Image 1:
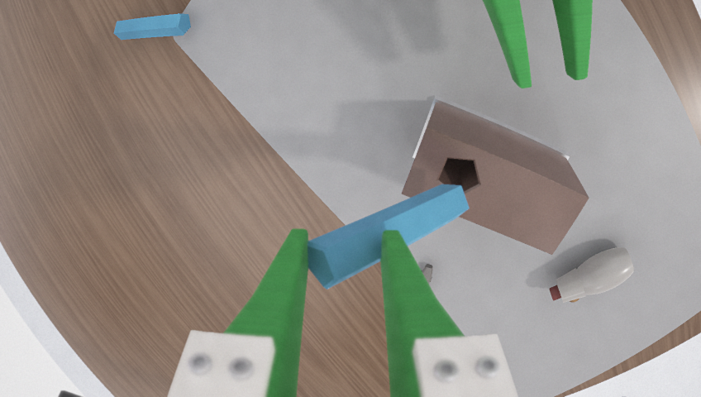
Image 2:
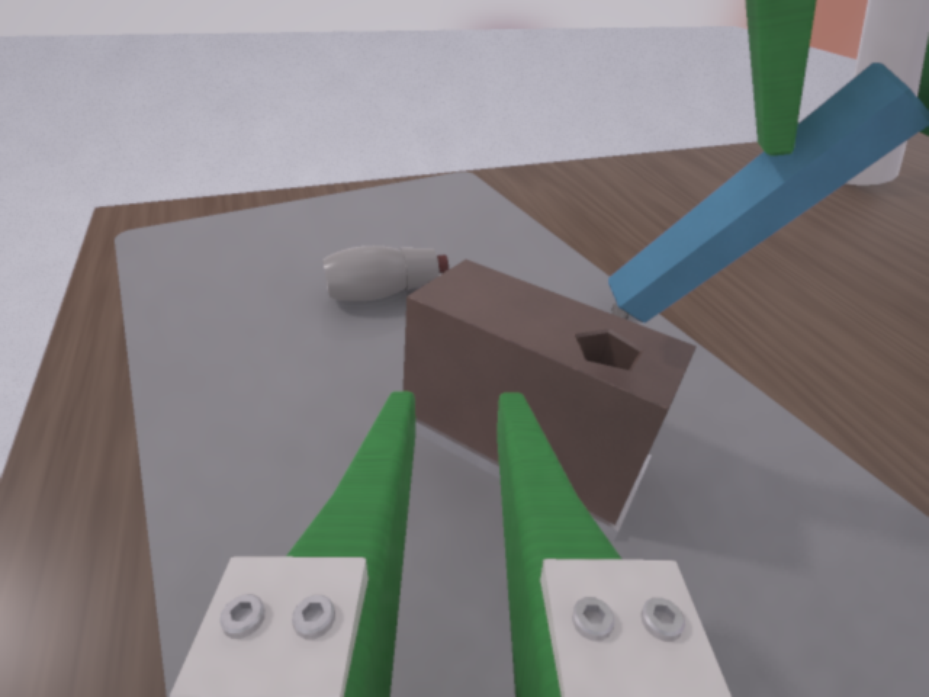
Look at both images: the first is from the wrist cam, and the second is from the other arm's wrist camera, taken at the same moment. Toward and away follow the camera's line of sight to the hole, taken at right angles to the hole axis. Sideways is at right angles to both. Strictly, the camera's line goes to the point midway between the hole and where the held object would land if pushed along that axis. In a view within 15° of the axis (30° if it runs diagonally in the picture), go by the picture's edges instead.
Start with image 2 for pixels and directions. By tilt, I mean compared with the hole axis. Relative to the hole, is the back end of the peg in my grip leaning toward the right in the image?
Yes
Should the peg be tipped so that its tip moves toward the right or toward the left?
Its tip should move toward the right.
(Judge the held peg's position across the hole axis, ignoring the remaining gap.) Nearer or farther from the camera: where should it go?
nearer
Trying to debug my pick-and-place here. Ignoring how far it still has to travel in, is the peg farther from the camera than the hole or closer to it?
Farther
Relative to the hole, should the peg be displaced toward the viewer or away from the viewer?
Toward the viewer
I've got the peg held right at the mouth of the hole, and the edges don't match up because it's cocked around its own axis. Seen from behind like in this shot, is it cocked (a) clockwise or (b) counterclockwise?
b
